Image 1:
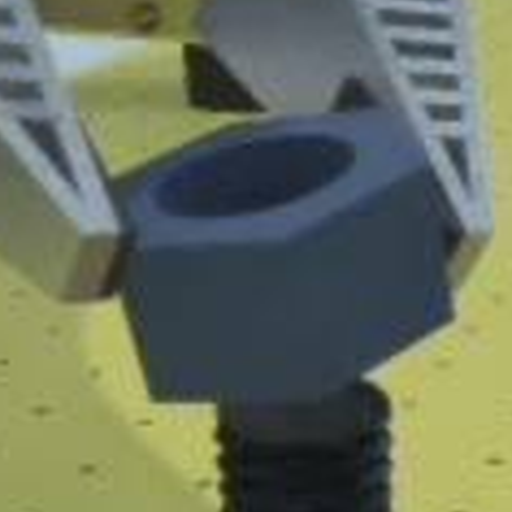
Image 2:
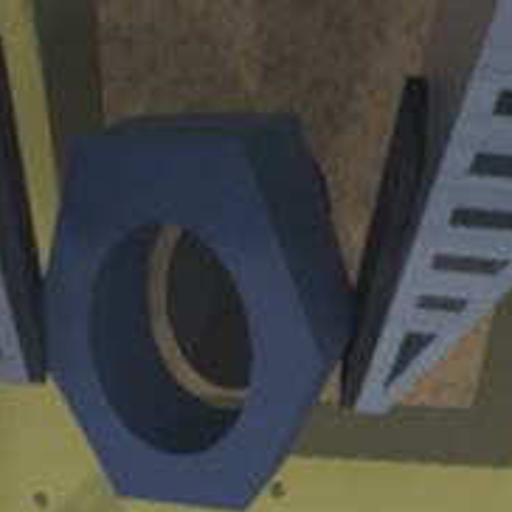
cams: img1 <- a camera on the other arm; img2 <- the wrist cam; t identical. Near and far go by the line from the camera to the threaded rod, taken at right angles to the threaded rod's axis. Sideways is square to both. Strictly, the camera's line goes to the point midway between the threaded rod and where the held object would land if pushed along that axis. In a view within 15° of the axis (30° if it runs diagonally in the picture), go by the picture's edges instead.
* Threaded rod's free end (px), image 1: (302,399)
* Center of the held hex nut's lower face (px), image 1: (289,326)
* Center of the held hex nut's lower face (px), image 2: (222,307)
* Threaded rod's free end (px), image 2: (234,303)
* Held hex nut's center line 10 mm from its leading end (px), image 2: (192,332)
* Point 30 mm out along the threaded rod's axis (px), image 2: (192,384)
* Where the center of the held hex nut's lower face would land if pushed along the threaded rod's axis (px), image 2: (232,289)
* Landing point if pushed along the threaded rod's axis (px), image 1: (292,396)

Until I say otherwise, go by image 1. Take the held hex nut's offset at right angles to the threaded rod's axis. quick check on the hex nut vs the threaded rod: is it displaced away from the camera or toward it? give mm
away from the camera, 1 mm

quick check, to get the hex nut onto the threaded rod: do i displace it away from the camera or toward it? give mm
toward the camera, 1 mm

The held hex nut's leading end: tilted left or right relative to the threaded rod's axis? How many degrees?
10° right

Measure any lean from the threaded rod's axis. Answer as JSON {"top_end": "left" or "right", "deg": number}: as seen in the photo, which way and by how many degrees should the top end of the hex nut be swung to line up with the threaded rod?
{"top_end": "right", "deg": 10}

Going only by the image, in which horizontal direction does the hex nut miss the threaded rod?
Leftward

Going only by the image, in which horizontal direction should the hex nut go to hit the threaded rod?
Rightward

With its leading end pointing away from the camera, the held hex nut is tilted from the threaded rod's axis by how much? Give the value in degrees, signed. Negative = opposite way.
7

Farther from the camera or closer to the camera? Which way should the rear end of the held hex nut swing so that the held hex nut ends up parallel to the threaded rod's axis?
Farther

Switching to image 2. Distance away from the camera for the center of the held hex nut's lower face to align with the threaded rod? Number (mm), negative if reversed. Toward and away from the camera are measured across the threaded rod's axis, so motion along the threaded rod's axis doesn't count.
1
